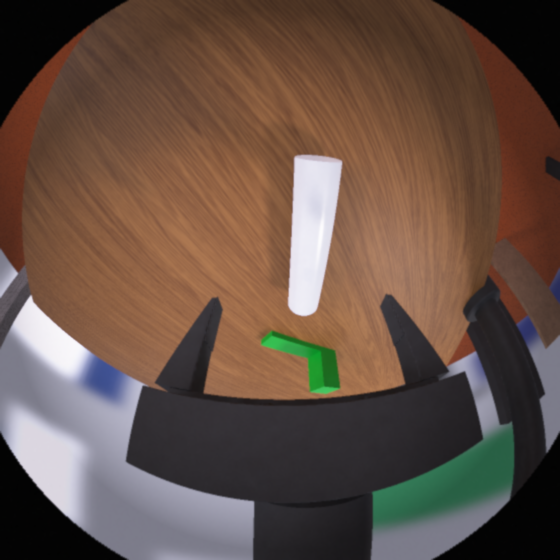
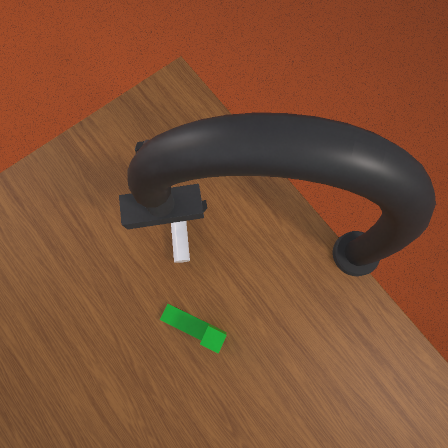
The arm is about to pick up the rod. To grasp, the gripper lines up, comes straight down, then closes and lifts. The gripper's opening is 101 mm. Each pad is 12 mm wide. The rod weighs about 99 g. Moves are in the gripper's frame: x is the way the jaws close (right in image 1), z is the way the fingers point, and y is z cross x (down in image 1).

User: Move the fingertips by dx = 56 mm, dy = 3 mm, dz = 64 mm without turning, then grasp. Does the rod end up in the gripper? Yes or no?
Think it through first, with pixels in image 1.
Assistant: Open fingertips: [304, 247] and [407, 249]
Their height above the table: 13 mm
Way in: a finger hits the rod at [305, 265].
Answer: No

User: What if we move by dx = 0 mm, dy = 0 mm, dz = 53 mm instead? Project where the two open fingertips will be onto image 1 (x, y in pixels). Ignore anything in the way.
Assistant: [236, 252] and [360, 251]

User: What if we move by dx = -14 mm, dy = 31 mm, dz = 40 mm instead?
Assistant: [224, 291] and [340, 290]
